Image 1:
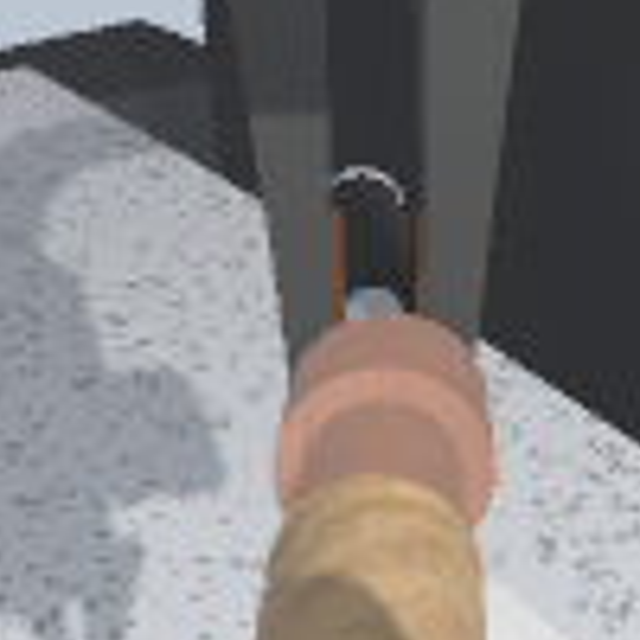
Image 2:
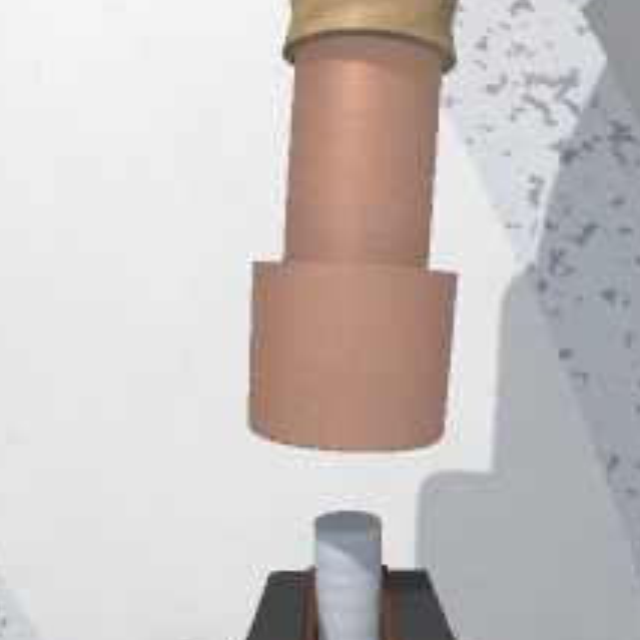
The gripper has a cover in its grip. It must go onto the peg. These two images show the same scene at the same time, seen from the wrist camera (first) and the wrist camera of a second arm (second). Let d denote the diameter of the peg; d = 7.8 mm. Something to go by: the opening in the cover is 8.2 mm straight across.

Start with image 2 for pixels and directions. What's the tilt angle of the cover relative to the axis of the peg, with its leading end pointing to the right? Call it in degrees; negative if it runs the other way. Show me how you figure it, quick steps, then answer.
Leading end at [345, 429]
30 mm back along its center line: [364, 129]
If it were straight, that would be at [341, 129]
The difference has a component of 22.4 px to the right
At about 10.65 px/mm, that's 22.4 / 10.65 = 2.1 mm
Its back end leans asin(2.1 / 30) = 4° that way, so its leading end points to the left
Answer: -4
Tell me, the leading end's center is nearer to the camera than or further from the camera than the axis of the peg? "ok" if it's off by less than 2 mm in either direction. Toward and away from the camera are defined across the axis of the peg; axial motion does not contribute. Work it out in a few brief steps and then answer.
Image 2: leading end at [345, 429], peg at [347, 521]
Image 1: leading end at [388, 406], peg at [385, 423]
Let g be the gap along the axis, d the offset away from image 2's camera, and s the offset to the right in image 2
s ≈ 0.1 mm
In image 2 it looks 9.3 mm out along the axis: 0.94 g + 0.34 d = 9.3
In image 1 it looks -1.6 mm out along the axis: 0.37 g + 0.92 d - 0.08 s = -1.6
Solving: g = 12.3 mm, d = -6.7 mm
Answer: nearer
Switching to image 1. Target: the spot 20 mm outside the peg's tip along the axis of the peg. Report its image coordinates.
[393, 501]
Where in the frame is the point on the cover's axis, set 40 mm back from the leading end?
[373, 601]
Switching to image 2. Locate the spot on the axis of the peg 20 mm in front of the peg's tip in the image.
[343, 346]
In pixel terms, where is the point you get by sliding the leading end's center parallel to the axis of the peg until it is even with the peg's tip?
[348, 542]
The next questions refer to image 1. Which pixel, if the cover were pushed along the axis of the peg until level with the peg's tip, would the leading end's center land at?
[383, 364]
